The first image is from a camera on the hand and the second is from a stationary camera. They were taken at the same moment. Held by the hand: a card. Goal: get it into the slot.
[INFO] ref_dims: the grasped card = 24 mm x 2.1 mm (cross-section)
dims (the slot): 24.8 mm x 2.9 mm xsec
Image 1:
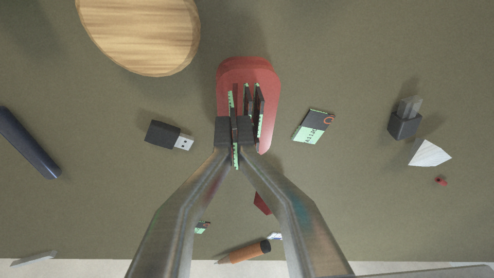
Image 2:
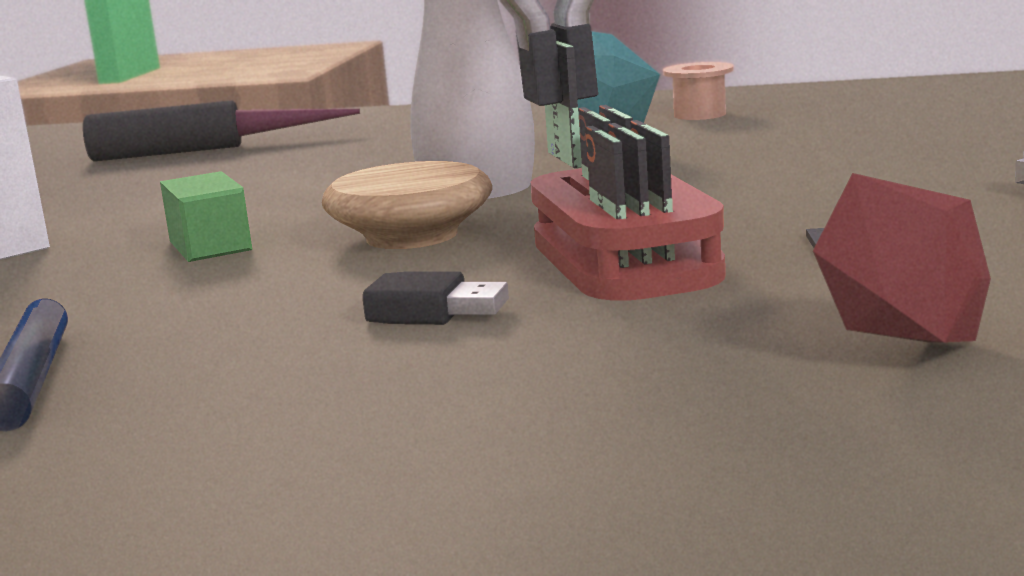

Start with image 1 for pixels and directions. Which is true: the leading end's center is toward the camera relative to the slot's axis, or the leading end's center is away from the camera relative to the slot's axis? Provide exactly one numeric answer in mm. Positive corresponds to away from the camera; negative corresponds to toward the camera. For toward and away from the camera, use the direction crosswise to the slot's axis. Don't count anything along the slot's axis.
-0.3
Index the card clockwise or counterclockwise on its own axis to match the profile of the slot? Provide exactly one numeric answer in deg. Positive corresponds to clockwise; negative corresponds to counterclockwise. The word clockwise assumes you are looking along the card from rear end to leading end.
2
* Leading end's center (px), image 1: (230, 109)
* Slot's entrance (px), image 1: (235, 102)
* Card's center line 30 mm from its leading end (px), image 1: (235, 146)
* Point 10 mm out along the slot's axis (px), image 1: (236, 111)
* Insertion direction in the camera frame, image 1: [-0.12, -0.67, 0.73]
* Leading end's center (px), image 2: (564, 160)
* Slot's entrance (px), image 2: (577, 185)
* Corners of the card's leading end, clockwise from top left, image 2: (548, 153), (555, 152), (581, 167), (574, 168)
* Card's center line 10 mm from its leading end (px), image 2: (562, 124)
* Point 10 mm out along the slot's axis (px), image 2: (574, 150)
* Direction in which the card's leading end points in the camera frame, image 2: [0.08, 0.95, 0.30]
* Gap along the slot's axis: 7.6 mm
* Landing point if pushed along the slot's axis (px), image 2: (566, 187)
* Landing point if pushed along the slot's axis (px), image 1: (229, 102)
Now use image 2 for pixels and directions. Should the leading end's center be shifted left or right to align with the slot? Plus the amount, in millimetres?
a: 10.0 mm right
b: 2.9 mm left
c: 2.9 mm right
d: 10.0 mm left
c
